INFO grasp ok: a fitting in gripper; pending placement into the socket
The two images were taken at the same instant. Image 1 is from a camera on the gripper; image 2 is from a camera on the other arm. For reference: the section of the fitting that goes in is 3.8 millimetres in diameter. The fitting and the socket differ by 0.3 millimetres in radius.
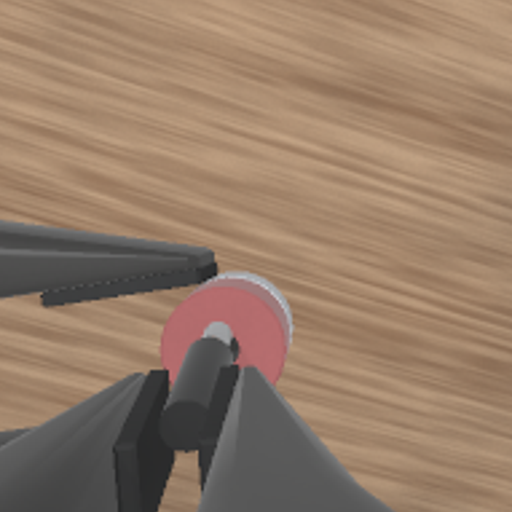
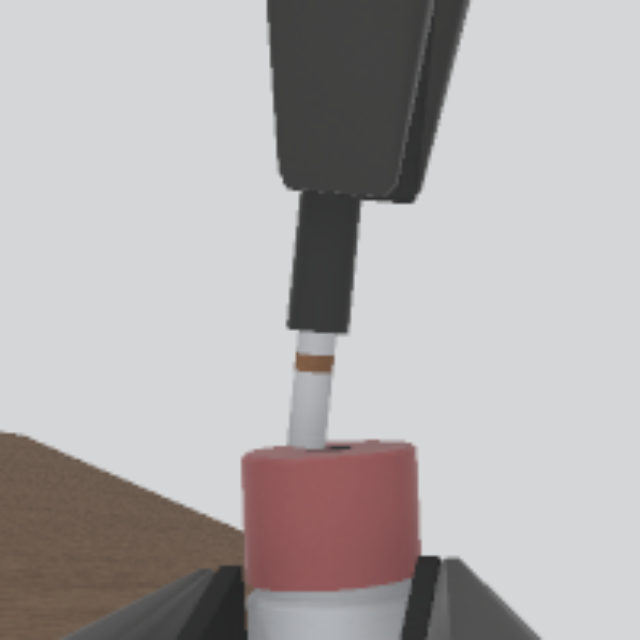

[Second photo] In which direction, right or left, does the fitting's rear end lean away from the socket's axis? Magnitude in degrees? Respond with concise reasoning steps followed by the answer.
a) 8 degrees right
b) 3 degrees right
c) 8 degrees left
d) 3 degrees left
Tip at [306, 446]
20 mm back along its center line: [325, 247]
If it were straight, that would be at [298, 246]
The difference has a component of 27.7 px right
At about 10.07 px/mm, that's 27.7 / 10.07 = 2.8 mm
Its rear end leans asin(2.8 / 20) = 8° that way, so its tip points left
Final answer: a
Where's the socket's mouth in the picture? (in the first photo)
[222, 349]
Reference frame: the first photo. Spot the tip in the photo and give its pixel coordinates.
[218, 334]
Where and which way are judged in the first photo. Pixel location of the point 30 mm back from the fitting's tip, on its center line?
[192, 409]
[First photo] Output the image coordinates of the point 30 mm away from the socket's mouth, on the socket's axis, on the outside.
[197, 390]
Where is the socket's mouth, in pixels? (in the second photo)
[329, 448]
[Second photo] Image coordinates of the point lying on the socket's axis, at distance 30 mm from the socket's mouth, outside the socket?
[317, 150]
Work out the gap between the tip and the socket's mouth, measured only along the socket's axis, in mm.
0.4 mm
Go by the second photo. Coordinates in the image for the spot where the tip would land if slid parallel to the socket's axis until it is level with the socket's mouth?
[306, 450]
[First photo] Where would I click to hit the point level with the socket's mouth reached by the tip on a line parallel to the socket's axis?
[218, 334]
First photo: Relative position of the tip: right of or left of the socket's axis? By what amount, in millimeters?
left, 0.6 mm
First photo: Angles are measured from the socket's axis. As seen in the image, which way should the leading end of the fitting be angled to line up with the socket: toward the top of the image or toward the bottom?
bottom
